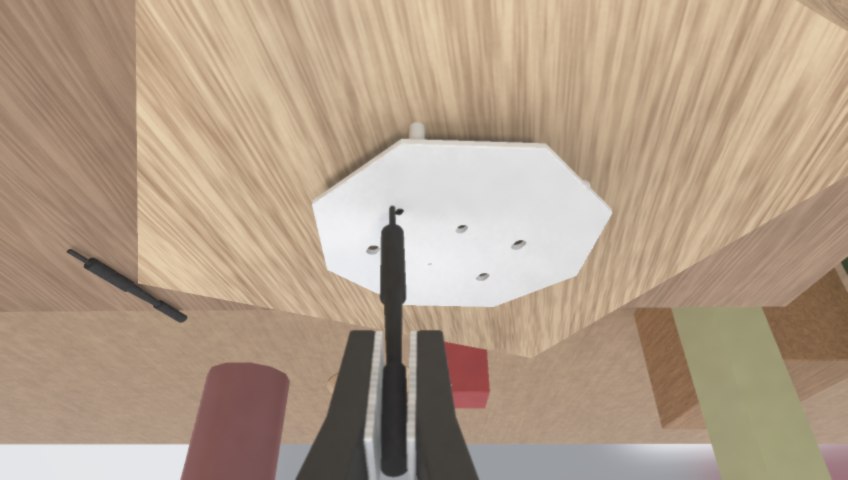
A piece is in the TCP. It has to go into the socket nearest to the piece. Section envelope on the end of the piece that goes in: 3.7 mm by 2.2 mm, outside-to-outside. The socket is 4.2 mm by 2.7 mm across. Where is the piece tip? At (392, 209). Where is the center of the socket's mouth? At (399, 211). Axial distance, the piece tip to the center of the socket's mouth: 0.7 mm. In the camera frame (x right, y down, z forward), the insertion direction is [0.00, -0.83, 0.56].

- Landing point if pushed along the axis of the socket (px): (392, 208)
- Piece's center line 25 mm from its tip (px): (392, 255)
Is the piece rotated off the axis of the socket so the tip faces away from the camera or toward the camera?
Away
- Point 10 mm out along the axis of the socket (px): (398, 235)
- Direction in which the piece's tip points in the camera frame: [-0.06, -0.61, 0.79]
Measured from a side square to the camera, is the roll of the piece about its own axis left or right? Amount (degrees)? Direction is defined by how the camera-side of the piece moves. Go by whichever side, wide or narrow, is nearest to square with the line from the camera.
Can't tell exactly from this view: probably between 12° left and 26° right. I'd look again from closer, or from another side.
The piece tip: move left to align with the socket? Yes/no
No
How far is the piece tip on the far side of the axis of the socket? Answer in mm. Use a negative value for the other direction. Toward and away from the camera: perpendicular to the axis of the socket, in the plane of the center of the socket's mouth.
-2
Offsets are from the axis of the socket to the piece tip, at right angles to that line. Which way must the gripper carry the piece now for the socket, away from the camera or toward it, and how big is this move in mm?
Away from the camera, 2 mm.
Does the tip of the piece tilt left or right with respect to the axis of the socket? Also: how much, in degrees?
2° left
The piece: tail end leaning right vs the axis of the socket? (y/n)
Yes
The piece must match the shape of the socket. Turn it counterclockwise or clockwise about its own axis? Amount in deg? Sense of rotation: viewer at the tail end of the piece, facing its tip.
Can't tell exactly from this view: probably between 21° clockwise and 17° counterclockwise. A closer look or another angle would help.
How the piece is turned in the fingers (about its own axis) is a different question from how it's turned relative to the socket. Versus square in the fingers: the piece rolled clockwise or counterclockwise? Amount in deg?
Can't tell exactly from this view: probably between 19° clockwise and 19° counterclockwise. A closer look or another angle would help.
